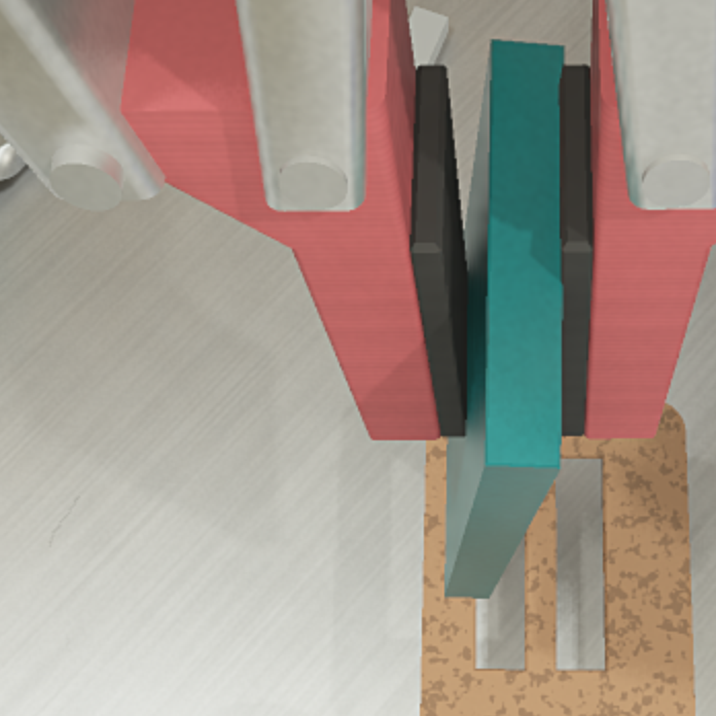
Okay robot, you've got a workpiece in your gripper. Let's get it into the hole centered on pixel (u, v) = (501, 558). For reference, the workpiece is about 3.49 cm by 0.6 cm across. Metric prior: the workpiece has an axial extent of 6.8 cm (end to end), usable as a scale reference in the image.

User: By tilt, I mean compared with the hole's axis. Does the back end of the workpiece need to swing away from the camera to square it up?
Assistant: Yes
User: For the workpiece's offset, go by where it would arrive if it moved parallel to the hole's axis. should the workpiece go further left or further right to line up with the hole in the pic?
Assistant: further right
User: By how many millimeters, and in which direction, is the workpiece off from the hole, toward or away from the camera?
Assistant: 0.8 mm away from the camera
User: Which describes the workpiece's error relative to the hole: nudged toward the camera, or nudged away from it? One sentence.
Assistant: It's nudged away from the camera.
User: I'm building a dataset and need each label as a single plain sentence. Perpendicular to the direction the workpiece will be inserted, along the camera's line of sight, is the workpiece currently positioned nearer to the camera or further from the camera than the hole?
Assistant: It is positioned further from the camera.
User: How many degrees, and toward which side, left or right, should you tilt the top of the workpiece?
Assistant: 4.6 degrees, left
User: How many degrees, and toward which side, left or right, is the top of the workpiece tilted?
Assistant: 4.6 degrees, right
